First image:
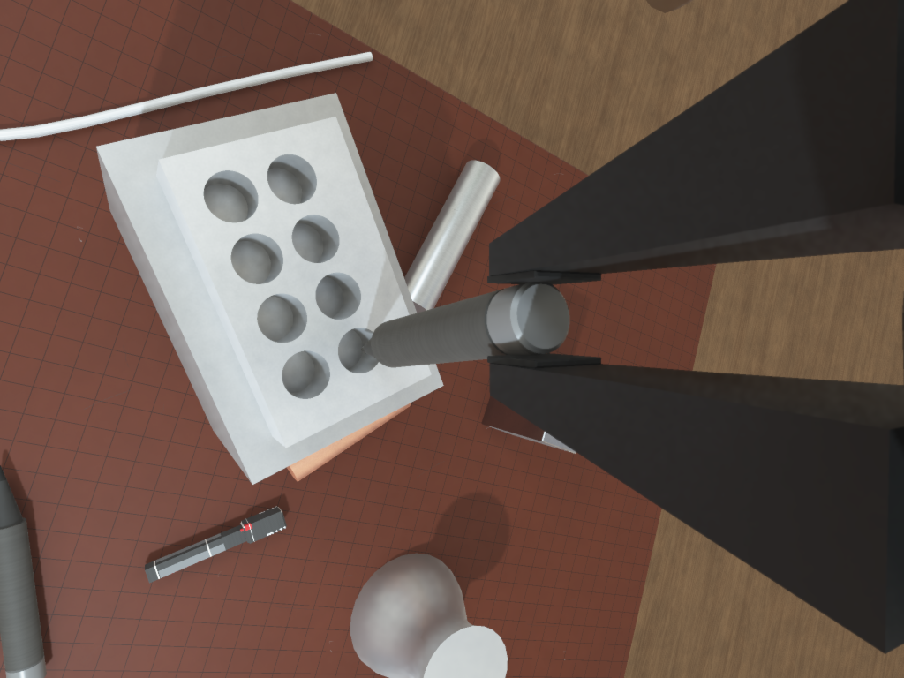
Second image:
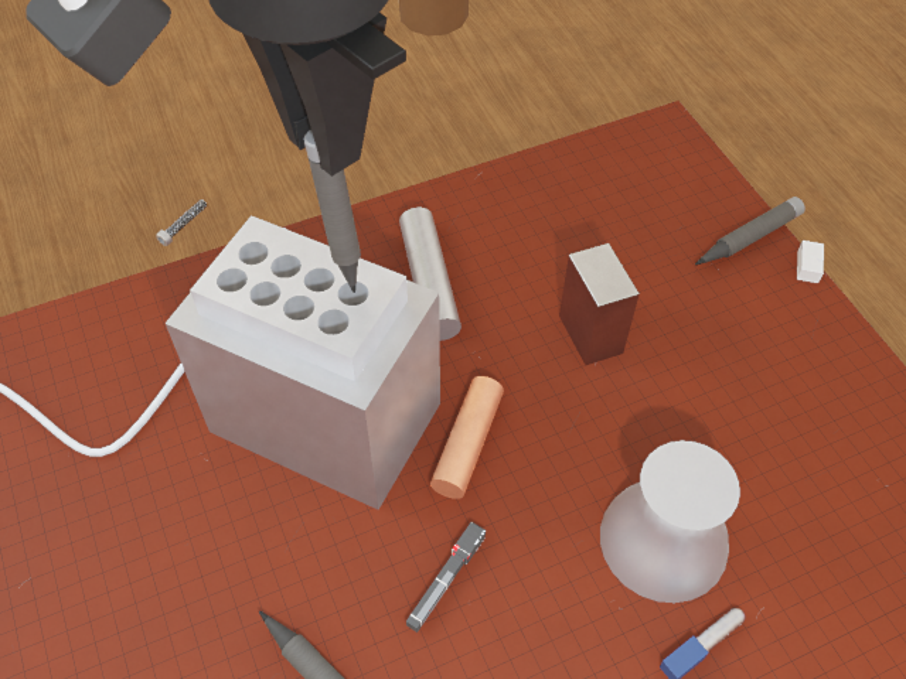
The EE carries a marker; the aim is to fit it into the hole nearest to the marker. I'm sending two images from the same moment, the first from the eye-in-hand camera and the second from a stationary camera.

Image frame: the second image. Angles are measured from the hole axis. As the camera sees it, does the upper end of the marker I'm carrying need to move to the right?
Yes
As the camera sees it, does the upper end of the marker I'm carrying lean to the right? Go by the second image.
No
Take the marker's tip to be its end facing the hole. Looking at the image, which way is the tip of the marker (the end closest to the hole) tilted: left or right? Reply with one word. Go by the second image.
right
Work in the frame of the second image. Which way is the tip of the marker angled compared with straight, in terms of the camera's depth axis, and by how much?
Toward the camera, 5°
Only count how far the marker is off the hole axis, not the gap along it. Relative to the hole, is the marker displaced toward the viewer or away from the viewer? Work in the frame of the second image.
Away from the viewer
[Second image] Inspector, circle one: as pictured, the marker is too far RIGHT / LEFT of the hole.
Right
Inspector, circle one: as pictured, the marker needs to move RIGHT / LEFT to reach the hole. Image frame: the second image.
Left
